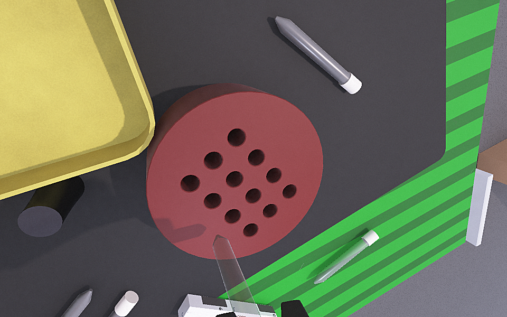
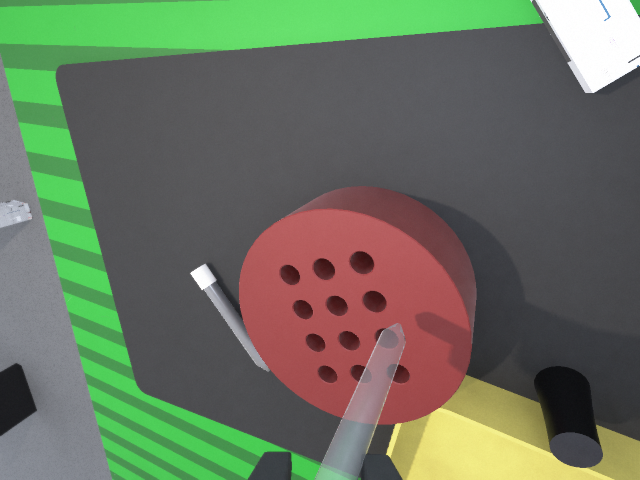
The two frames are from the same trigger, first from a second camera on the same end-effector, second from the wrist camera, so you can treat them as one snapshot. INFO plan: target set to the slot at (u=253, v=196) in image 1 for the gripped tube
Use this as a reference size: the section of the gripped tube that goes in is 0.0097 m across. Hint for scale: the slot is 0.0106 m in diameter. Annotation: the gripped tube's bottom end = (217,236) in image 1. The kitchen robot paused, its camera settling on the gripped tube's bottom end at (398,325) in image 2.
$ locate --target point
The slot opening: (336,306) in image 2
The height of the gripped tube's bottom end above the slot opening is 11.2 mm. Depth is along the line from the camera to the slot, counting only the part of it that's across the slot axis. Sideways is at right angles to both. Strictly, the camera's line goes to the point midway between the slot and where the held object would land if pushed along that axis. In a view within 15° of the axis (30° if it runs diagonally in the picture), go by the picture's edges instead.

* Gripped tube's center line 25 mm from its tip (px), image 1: (228,264)
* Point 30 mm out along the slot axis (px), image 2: (308,344)
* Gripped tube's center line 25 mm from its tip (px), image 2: (381,367)
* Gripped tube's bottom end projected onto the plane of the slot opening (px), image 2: (404,311)
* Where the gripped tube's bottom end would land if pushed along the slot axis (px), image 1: (213,225)
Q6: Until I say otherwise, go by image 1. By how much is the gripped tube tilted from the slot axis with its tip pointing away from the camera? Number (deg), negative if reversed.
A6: 3
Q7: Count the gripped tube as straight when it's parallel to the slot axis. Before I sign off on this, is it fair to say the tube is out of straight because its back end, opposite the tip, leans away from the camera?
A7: No
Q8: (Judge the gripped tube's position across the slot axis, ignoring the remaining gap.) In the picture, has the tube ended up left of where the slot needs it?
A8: Yes
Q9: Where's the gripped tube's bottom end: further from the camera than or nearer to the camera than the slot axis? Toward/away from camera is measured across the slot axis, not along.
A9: Further
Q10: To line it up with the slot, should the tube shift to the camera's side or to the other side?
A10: the camera's side
